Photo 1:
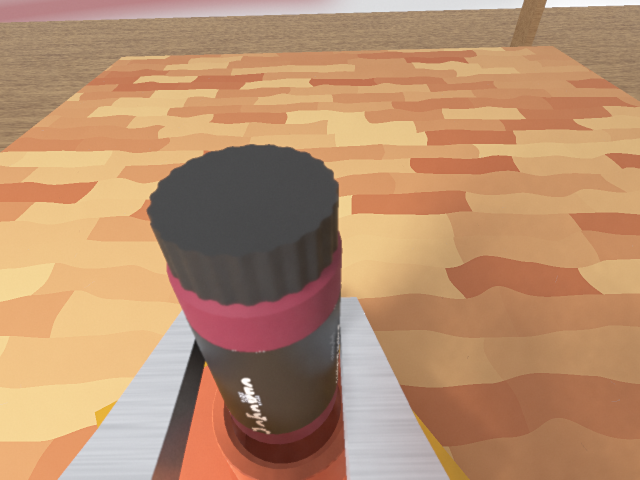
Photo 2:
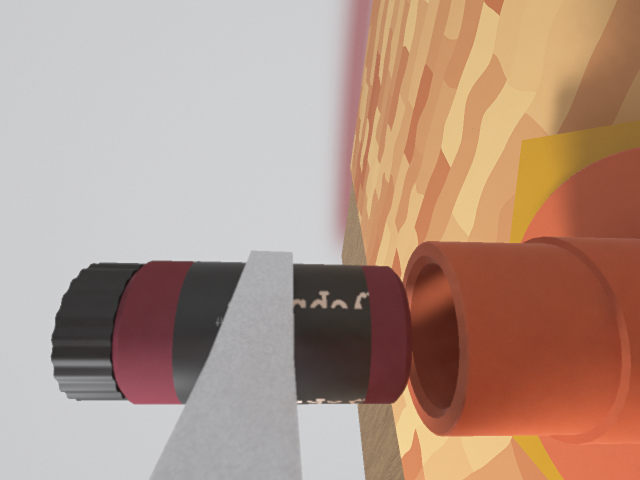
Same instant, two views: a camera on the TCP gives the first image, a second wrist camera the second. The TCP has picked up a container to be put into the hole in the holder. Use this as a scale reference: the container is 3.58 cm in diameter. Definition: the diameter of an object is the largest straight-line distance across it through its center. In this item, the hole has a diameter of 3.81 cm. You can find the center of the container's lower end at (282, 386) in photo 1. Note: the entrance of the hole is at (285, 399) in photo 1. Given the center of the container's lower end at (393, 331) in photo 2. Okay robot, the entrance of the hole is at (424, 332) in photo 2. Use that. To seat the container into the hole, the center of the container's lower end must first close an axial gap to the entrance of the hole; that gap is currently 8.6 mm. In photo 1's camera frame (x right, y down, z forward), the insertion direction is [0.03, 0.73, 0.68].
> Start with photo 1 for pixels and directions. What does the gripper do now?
It's lined up and straight, so push it straight in.
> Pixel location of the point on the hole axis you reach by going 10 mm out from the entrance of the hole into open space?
(282, 385)
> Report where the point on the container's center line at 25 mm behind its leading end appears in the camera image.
(275, 346)
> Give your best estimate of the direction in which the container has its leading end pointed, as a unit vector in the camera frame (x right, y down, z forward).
[0.02, 0.73, 0.68]
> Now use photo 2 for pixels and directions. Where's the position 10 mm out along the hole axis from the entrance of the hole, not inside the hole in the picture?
(388, 332)
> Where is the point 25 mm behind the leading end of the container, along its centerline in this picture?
(301, 330)
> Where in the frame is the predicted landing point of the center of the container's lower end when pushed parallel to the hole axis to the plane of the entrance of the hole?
(424, 332)
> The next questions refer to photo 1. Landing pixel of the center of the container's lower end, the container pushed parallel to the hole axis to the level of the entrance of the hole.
(285, 398)
